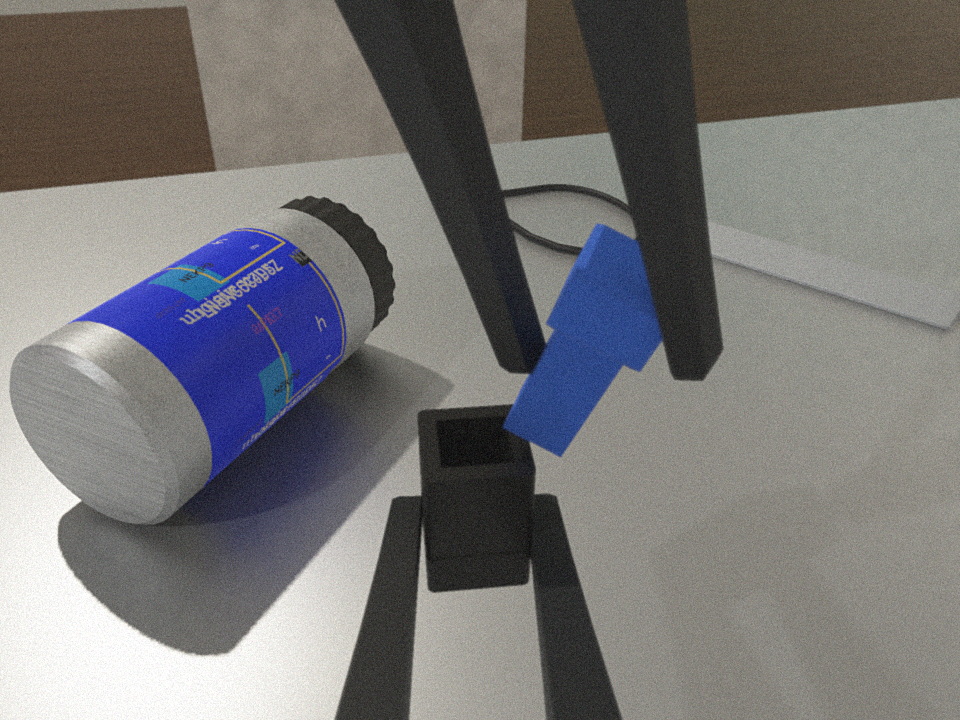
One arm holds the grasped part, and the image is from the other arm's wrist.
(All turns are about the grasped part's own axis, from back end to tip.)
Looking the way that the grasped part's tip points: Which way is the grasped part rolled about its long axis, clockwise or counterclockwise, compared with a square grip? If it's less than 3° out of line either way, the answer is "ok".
counterclockwise

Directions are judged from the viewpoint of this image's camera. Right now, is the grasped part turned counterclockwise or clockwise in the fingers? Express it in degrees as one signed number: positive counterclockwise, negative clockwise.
17
